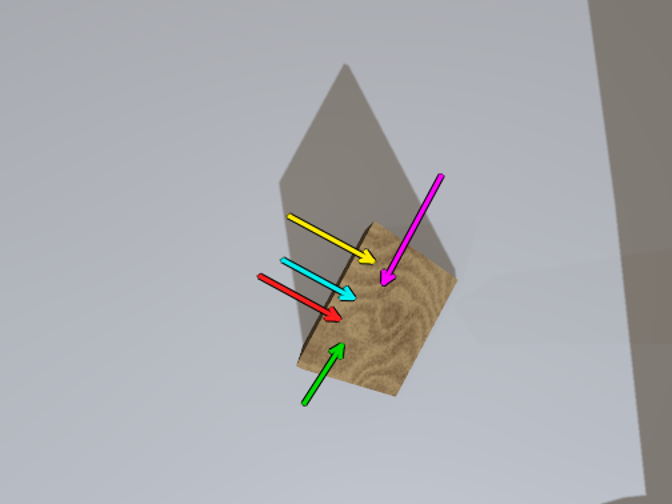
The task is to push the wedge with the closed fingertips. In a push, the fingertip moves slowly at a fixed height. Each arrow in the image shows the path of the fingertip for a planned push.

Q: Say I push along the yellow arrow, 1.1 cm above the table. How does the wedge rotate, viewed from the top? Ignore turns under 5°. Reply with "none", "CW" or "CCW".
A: CW
